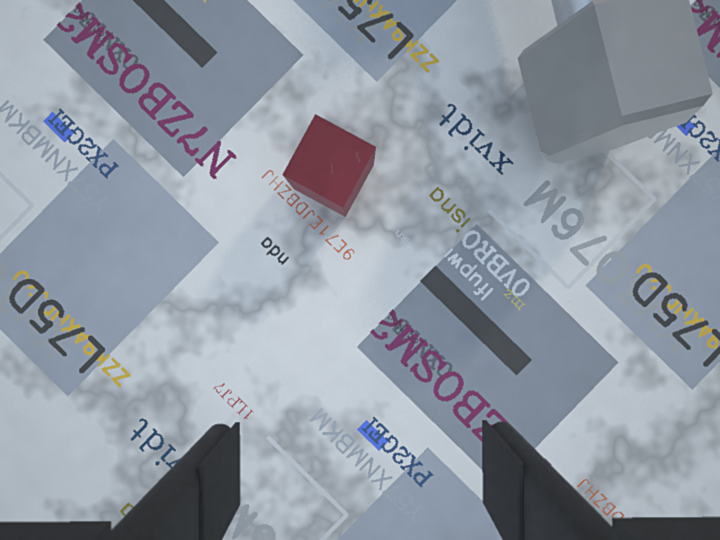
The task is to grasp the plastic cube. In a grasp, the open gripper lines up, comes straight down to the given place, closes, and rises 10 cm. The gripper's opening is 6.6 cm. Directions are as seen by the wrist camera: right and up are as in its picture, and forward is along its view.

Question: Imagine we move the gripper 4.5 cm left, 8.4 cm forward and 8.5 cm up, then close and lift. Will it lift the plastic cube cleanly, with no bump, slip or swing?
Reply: No

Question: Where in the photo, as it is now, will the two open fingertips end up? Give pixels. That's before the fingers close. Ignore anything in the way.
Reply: [197, 203] and [334, 202]

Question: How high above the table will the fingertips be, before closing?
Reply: 1.8 cm

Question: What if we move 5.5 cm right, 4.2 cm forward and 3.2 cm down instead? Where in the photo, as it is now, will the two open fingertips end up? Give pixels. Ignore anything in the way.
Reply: [418, 496] and [593, 495]
